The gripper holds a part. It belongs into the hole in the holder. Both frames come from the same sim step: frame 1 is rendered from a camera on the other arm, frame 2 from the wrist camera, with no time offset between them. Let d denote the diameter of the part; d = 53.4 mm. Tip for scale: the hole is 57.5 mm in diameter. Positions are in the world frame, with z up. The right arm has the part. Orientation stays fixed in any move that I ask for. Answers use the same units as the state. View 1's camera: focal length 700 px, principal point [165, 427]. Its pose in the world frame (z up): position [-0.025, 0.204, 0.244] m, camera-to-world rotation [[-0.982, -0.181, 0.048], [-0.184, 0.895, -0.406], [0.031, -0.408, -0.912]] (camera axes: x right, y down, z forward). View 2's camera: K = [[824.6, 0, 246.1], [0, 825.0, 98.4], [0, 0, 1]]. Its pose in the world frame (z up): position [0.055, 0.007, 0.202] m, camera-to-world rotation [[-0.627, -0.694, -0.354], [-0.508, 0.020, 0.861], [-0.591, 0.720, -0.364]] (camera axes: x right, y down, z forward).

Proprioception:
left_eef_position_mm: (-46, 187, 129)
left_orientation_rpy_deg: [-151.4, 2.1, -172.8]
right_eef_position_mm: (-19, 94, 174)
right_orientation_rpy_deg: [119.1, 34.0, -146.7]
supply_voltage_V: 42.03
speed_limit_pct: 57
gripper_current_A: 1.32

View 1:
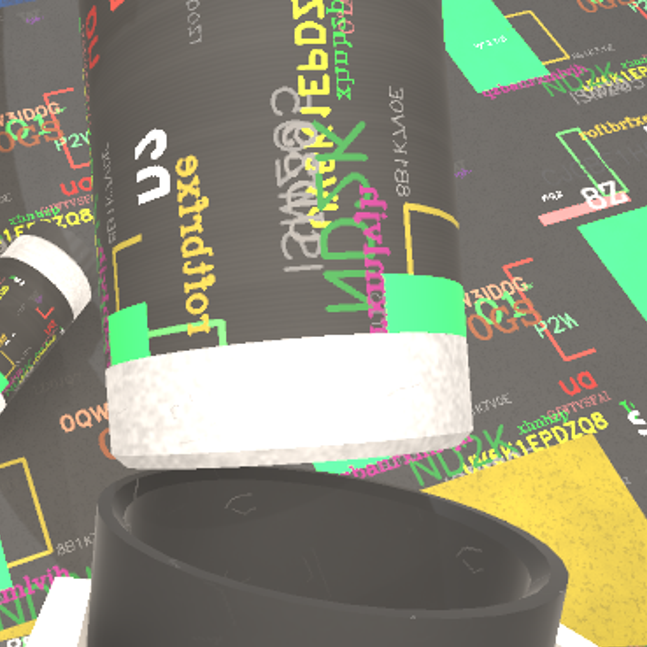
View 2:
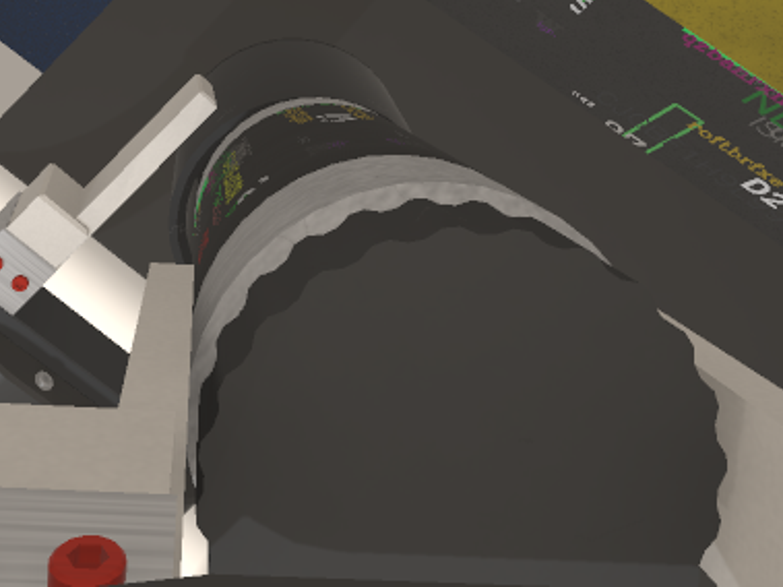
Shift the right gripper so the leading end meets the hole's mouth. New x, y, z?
(-25, 103, 174)

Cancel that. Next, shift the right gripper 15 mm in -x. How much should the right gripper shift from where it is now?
(-15, 0, 0)
